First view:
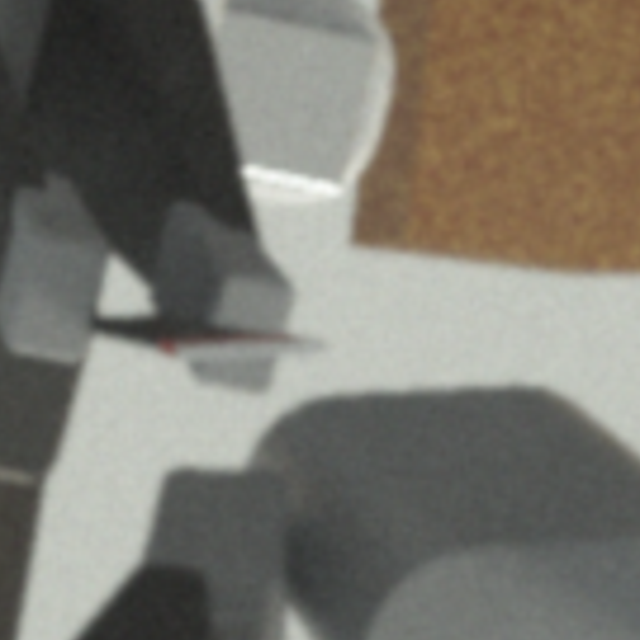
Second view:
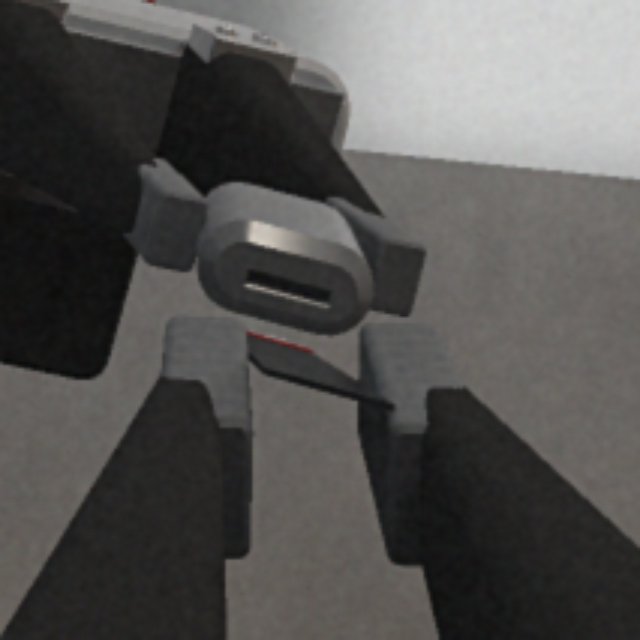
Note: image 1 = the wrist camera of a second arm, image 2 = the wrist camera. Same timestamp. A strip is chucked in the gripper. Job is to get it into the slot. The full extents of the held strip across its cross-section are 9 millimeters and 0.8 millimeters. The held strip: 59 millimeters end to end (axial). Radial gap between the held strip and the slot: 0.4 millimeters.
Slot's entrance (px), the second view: (288, 288)
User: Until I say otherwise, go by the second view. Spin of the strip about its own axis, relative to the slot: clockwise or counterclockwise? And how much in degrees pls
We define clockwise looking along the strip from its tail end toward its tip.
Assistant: Clockwise, 1°
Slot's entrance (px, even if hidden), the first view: (425, 464)
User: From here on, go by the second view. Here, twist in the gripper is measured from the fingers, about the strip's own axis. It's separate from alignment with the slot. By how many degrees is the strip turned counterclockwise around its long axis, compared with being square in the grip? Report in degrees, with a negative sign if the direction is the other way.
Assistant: -14
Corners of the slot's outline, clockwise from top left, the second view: (249, 271), (331, 292), (328, 305), (246, 283)
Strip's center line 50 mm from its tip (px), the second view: (314, 378)
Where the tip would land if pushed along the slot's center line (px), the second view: (251, 283)
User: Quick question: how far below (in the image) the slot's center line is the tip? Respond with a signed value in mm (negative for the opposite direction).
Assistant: -0.5
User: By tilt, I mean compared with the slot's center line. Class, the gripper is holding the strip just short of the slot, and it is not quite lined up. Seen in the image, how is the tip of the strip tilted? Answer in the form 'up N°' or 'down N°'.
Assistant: down 11°
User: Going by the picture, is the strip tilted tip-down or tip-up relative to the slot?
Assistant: tip-down
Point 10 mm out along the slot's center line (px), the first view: (377, 414)
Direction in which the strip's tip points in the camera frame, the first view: [0.23, -0.20, -0.95]
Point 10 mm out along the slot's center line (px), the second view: (294, 309)
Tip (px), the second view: (259, 336)
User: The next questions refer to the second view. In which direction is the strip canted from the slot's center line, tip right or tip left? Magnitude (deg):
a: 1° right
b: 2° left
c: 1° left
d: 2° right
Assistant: b
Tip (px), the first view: (258, 351)
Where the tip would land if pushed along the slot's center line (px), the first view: (349, 457)
